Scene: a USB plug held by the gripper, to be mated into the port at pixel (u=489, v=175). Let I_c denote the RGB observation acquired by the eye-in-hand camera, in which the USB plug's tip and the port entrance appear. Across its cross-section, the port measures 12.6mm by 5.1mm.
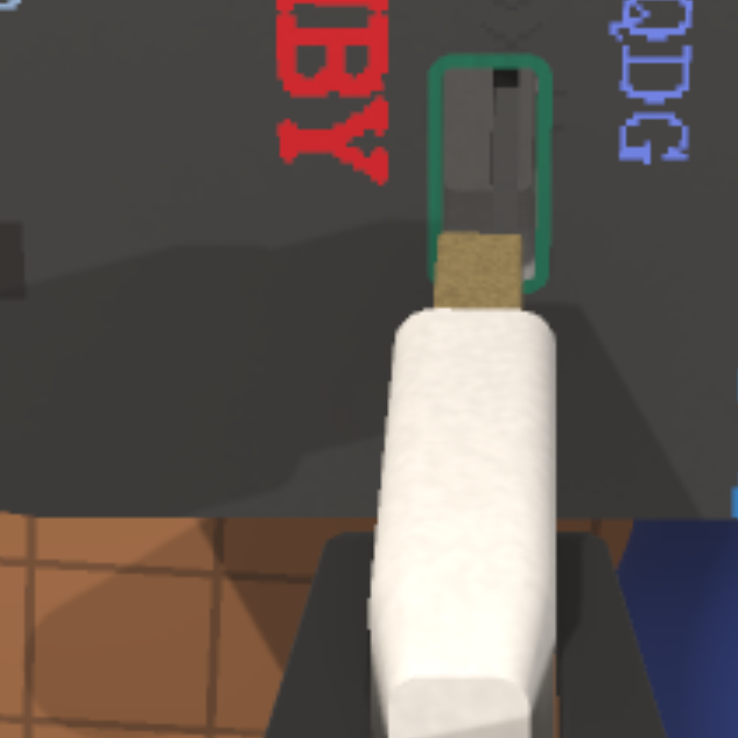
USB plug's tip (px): (480, 332)
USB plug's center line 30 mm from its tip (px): (466, 627)
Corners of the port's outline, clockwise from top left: (442, 67), (538, 67), (535, 280), (442, 280)
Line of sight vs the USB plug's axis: 27 degrees
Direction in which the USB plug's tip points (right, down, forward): [0.02, -0.43, 0.90]
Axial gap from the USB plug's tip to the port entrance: 4 mm
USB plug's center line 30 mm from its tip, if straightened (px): (481, 626)
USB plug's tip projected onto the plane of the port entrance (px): (480, 302)

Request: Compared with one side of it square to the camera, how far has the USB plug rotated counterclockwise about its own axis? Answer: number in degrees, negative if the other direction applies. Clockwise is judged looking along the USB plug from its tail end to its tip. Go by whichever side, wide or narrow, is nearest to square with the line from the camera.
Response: 2

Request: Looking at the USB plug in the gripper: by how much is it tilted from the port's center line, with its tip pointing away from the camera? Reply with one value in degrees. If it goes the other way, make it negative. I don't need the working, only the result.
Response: 0

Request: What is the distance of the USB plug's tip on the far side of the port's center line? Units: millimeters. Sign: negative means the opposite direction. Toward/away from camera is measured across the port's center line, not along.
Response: 8

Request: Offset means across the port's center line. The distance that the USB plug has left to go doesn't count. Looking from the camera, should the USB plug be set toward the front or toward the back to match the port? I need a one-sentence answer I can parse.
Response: It should be set toward the front.

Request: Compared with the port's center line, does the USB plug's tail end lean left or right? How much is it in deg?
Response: Left, 1 degree
